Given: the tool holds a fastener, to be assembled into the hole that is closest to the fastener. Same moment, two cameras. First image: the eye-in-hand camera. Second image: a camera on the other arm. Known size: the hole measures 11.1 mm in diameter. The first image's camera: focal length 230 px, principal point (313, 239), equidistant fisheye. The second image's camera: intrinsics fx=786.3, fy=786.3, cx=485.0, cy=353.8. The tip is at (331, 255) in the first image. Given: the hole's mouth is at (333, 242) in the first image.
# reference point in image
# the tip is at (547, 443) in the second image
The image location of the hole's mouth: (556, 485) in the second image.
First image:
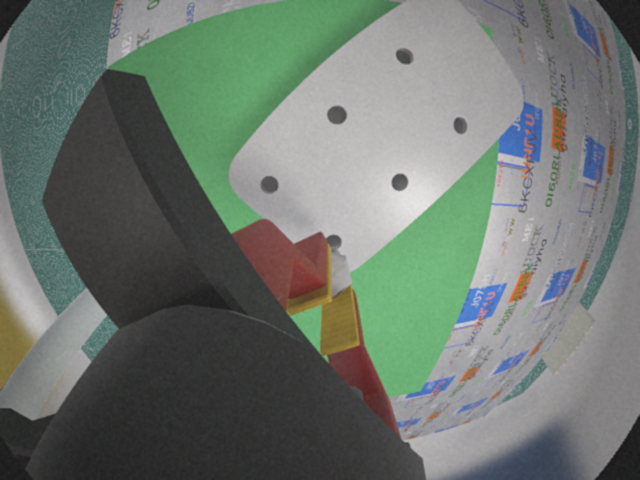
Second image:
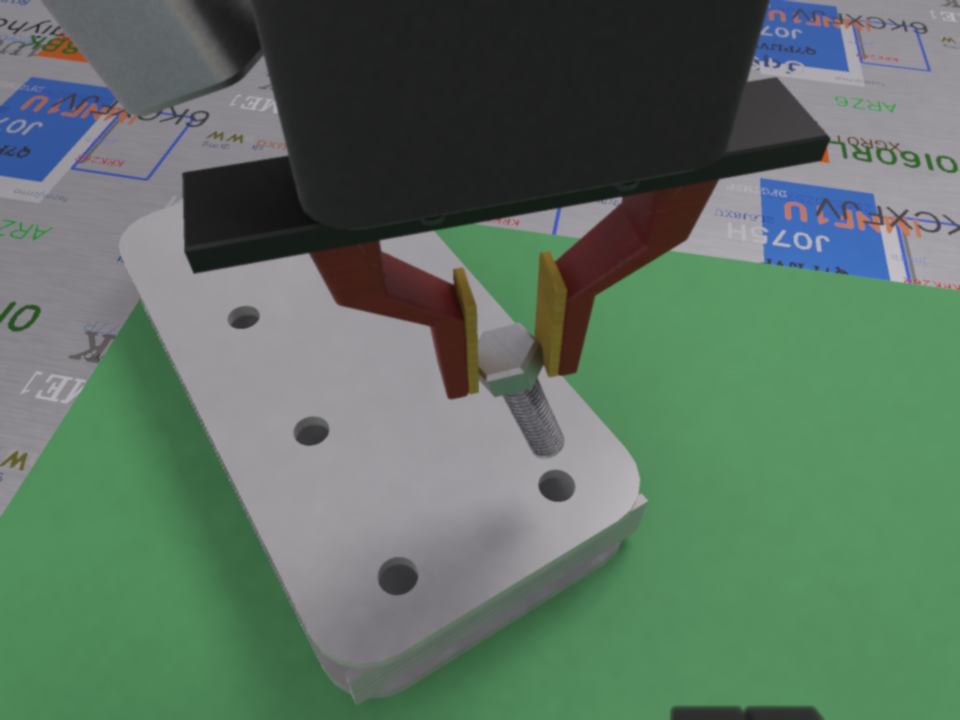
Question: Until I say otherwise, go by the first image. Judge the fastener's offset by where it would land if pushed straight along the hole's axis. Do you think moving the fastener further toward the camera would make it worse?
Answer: Yes
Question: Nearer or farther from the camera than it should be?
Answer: nearer
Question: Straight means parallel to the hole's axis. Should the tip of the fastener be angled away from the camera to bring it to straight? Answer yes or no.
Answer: no
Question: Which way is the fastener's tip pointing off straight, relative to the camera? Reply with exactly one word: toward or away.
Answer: away
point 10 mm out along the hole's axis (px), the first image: (334, 249)
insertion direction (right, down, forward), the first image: [0.02, -0.43, 0.90]
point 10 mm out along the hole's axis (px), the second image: (560, 467)
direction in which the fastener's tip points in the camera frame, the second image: [0.31, 0.61, 0.73]
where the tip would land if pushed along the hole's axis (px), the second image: (540, 489)
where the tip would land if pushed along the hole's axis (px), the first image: (329, 235)
